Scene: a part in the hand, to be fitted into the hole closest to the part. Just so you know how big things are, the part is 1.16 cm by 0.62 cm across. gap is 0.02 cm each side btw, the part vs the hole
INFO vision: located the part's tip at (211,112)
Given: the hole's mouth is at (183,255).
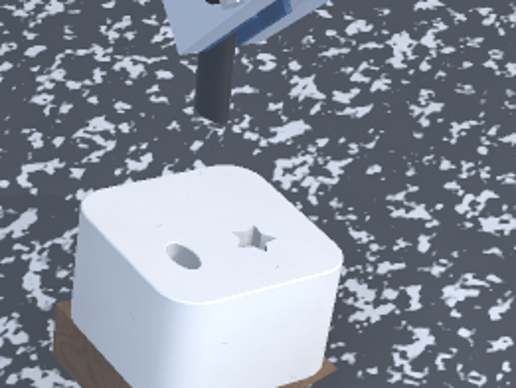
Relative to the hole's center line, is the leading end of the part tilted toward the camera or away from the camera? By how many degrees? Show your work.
If it were straight, the part would be seen about 61° from end-on
It's seen about 60° from end-on
Its back end leans 61 - 60 = 1° toward the camera, so its leading end points away from the camera
Final answer: away, 1°
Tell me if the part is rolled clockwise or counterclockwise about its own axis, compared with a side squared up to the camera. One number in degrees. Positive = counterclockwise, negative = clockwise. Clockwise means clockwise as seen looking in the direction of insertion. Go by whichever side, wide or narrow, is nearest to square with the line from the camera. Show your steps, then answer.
Across its leading end, its midline runs from (199,115) to (222,109)
Square to the camera, that would run from (197,110) to (224,113)
So it's rolled about 34° counterclockwise
Final answer: 34
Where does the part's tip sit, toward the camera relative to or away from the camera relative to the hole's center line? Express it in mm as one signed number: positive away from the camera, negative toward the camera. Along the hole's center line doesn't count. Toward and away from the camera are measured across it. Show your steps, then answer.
Leading end at (211,112), hole at (183,255)
Gap along the axis ≈ 41.5 mm
Pushed straight in, it lands at (190,263)
Its miss has a component of 6.5 px toward the camera
Scale that way ≈ 2.27 px/mm
Offset = 6.5 / 2.27 = 2.9 mm
Final answer: -2.9
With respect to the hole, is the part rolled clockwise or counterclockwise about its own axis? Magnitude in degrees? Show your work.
Across its leading end, its midline runs from (199,115) to (222,109)
Matched to the hole, that would run from (199,115) to (222,109)
So it's rolled about 0°
Final answer: 0°
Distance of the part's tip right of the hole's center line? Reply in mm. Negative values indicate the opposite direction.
1.9
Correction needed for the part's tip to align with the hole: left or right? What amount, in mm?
left, 1.9 mm
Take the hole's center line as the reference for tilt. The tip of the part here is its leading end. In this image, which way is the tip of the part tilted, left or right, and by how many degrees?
Right, 3 degrees
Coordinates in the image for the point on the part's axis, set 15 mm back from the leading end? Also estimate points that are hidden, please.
(216,53)
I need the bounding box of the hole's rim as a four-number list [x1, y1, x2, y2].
[166, 242, 200, 268]
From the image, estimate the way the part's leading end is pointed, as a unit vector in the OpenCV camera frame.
[-0.13, 0.76, 0.63]
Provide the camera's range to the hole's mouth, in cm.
43.9 cm
